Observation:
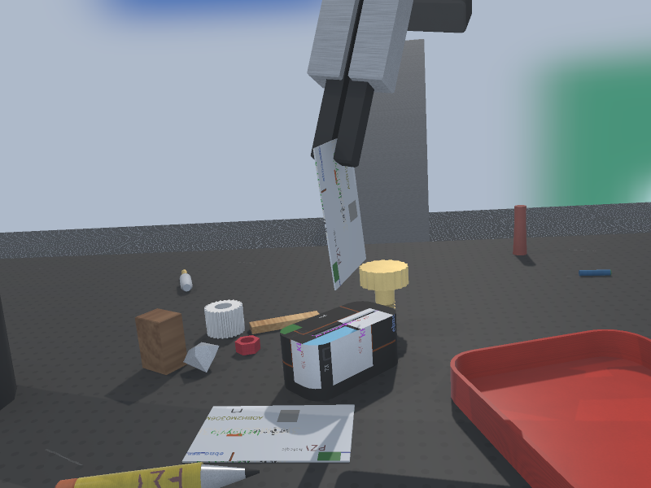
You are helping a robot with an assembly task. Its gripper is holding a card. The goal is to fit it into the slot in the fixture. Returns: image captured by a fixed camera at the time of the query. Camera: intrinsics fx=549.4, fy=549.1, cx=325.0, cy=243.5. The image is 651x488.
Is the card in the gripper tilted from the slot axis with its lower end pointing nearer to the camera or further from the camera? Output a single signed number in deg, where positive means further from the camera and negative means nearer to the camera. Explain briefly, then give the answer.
If it were straight, the card would be seen about 74° from end-on
It's seen about 69° from end-on
Its rear end leans 74 - 69 = 5° nearer to the camera, so its lower end points further from the camera
So: 5

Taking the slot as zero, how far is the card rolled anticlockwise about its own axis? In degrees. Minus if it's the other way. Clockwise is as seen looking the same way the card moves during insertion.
24

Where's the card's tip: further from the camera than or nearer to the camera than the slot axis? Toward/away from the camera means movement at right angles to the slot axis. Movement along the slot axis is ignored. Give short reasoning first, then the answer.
Lower end at (351, 273), slot at (346, 322)
Gap along the axis ≈ 31.2 mm
Pushed straight in, it lands at (354, 319)
Its miss has a component of 2.3 px further from the camera
Scale that way ≈ 0.56 px/mm
Offset = 2.3 / 0.56 = 4.1 mm
So: further

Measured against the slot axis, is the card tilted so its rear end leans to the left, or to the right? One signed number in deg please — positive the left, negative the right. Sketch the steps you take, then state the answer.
Lower end at (351, 273)
50 mm back along its center line: (340, 198)
If it were straight, that would be at (346, 196)
The difference has a component of 6.1 px to the left
At about 1.61 px/mm, that's 6.1 / 1.61 = 3.8 mm
Its rear end leans asin(3.8 / 50) = 4° that way, so its lower end points to the right
So: 4
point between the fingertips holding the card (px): (334, 163)
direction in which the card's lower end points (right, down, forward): [0.15, 0.94, 0.30]
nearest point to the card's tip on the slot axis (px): (343, 276)
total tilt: 6°
